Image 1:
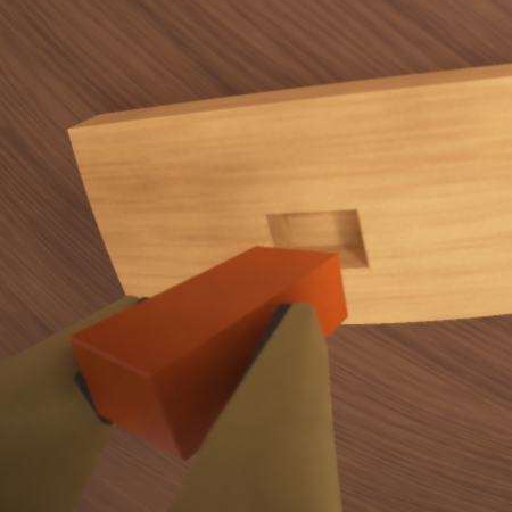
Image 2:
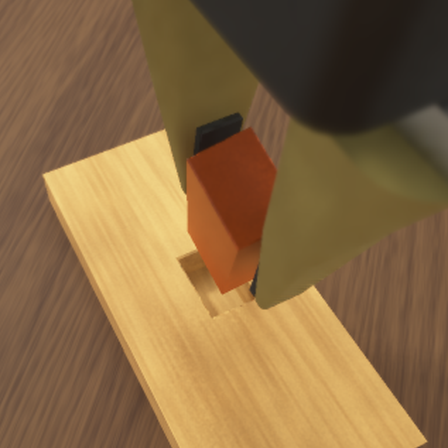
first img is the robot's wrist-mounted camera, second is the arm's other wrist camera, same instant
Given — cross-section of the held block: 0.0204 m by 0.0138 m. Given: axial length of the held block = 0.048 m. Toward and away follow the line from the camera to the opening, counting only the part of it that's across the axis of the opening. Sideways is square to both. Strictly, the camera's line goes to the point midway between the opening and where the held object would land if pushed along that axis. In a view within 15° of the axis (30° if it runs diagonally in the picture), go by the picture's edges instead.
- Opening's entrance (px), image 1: (316, 243)
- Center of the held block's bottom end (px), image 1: (301, 280)
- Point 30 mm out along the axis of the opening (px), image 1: (275, 326)
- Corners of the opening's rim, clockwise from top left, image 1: (264, 216), (355, 210), (368, 269), (281, 272)
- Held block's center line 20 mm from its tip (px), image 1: (240, 320)
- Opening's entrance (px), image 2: (217, 277)
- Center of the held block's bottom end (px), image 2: (226, 251)
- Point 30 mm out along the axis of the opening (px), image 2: (231, 216)
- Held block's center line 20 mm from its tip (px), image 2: (232, 230)
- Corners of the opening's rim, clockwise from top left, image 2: (178, 258), (221, 240), (258, 296), (213, 316)
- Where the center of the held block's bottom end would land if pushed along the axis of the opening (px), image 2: (220, 275)
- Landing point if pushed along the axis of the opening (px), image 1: (317, 247)
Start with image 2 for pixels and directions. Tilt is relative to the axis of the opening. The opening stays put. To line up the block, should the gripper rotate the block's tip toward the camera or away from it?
Rotate the tip 19° toward the camera.
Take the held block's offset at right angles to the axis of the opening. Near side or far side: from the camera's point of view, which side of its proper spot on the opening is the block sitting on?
Far side
